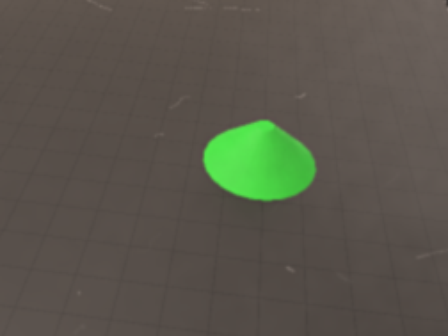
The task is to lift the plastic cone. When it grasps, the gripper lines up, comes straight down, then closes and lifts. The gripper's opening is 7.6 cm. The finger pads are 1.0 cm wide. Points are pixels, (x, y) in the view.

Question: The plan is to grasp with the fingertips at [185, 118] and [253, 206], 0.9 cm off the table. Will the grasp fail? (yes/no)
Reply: yes
